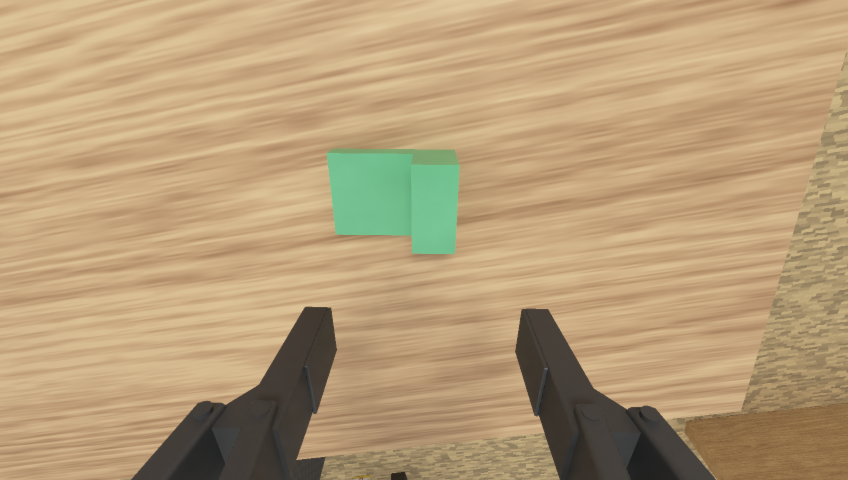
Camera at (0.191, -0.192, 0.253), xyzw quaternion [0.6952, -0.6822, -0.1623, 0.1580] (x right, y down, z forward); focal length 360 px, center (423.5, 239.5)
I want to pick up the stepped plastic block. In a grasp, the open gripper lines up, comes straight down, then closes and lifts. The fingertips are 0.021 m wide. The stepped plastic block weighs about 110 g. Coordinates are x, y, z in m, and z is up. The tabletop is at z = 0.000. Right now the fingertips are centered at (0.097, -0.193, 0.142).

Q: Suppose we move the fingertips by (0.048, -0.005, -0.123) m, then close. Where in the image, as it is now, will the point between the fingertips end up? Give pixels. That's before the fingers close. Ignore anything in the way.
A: (435, 143)

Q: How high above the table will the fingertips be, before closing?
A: 0.019 m

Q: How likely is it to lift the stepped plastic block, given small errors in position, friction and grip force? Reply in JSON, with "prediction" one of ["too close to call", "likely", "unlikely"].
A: {"prediction": "likely"}

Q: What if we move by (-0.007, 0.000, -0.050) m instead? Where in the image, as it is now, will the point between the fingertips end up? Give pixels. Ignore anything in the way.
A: (426, 276)

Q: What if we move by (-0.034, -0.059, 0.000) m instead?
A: (560, 394)

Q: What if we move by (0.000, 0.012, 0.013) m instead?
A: (393, 352)

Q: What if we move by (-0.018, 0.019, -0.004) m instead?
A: (380, 357)
